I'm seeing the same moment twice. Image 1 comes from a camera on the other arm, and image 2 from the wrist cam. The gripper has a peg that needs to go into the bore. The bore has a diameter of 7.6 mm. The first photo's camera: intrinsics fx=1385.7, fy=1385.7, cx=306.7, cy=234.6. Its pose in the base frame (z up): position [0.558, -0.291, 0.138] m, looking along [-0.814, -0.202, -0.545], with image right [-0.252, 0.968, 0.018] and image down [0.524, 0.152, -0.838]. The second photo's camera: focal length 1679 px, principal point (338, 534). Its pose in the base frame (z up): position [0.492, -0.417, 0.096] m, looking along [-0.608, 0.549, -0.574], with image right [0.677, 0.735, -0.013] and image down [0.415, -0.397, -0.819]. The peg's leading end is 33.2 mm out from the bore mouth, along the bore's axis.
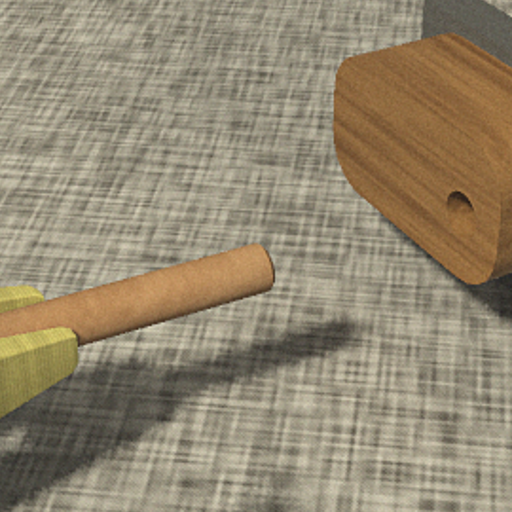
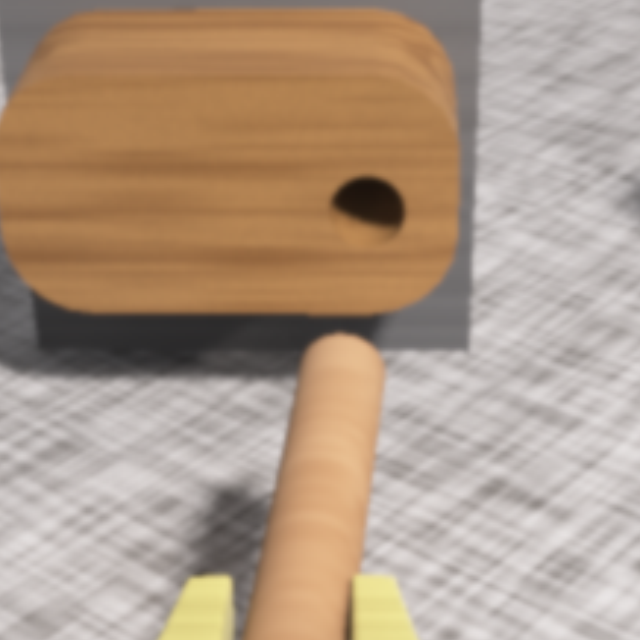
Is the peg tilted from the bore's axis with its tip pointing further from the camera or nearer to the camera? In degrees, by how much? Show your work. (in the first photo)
If it were straight, the peg would be seen about 66° from end-on
It's seen about 69° from end-on
Its back end leans 69 - 66 = 3° further from the camera, so its tip points nearer to the camera
So: Nearer, 3°
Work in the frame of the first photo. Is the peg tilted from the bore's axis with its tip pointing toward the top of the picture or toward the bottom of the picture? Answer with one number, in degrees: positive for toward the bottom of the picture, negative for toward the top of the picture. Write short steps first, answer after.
Tip at (266, 266)
30 mm back along its center line: (63, 323)
If it were straight, that would be at (68, 328)
The difference has a component of 6.6 px toward the top of the picture
At about 7.55 px/mm, that's 6.6 / 7.55 = 0.9 mm
Its back end leans asin(0.9 / 30) = 2° that way, so its tip points toward the bottom of the picture
So: +2
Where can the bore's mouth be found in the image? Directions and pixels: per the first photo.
(461, 215)
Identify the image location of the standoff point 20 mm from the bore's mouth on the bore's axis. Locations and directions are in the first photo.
(349, 251)
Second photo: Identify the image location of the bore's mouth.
(367, 211)
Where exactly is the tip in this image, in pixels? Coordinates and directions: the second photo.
(343, 369)
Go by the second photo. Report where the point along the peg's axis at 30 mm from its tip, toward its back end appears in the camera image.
(305, 589)
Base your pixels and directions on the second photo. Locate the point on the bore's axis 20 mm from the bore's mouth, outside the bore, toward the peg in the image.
(362, 305)
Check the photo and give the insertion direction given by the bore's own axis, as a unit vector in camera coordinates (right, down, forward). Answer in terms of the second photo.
[0.03, -0.57, 0.82]
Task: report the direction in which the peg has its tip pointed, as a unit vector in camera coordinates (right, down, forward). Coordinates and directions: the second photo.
[0.09, -0.58, 0.81]
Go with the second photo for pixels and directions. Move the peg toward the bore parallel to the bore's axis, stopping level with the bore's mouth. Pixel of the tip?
(353, 202)
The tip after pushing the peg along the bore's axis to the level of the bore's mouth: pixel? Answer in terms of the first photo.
(456, 205)
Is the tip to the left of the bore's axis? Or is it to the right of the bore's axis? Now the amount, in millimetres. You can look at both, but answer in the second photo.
Left, 1.4 mm
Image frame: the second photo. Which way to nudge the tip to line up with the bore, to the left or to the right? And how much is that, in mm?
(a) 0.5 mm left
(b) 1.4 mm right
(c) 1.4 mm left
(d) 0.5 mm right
b
